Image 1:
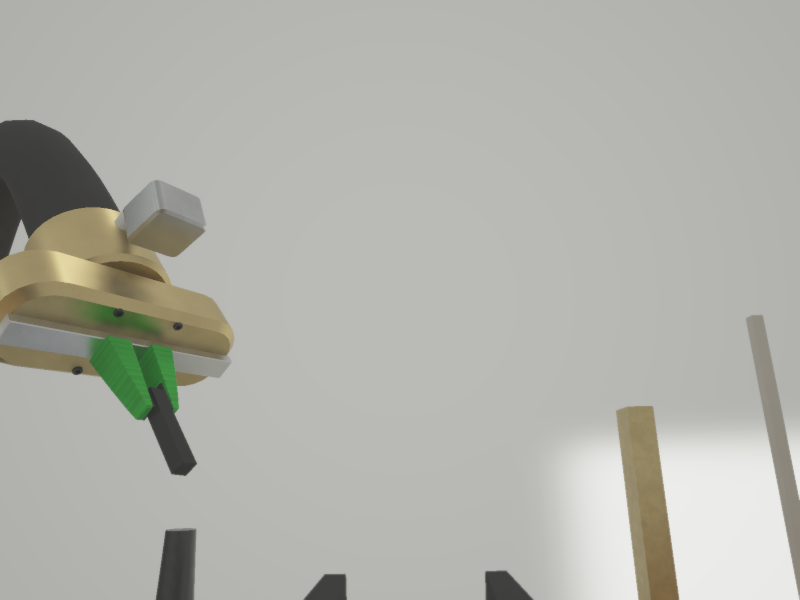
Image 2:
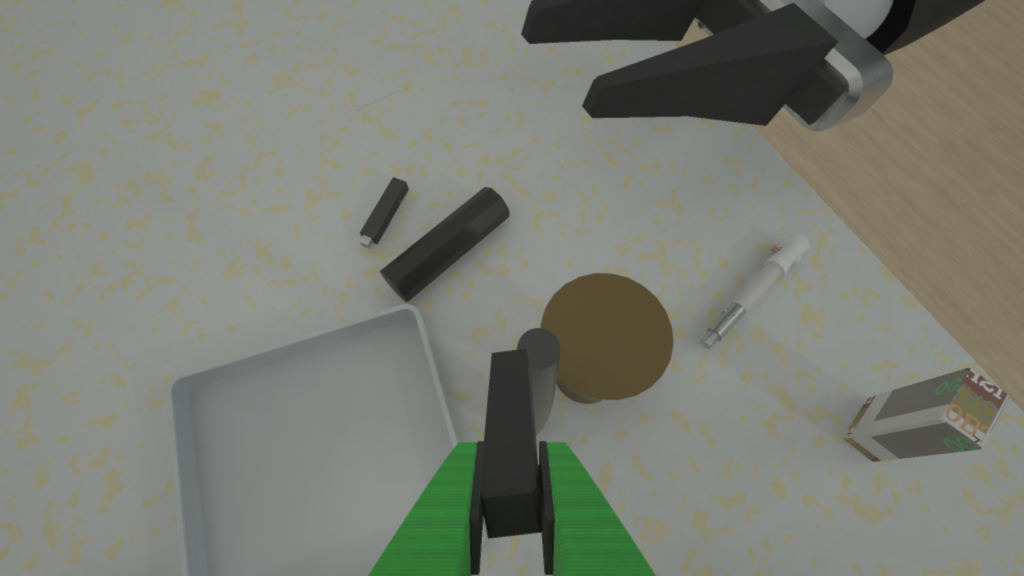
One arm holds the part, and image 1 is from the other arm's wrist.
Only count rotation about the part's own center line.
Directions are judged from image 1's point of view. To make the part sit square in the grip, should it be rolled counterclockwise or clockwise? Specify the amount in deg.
Counterclockwise, 8°
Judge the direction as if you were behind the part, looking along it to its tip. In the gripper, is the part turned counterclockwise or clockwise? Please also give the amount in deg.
Counterclockwise, 8°
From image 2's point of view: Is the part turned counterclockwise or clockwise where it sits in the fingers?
Counterclockwise
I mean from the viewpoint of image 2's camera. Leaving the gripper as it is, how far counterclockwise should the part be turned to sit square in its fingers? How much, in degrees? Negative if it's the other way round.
-8
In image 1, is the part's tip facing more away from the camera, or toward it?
Toward
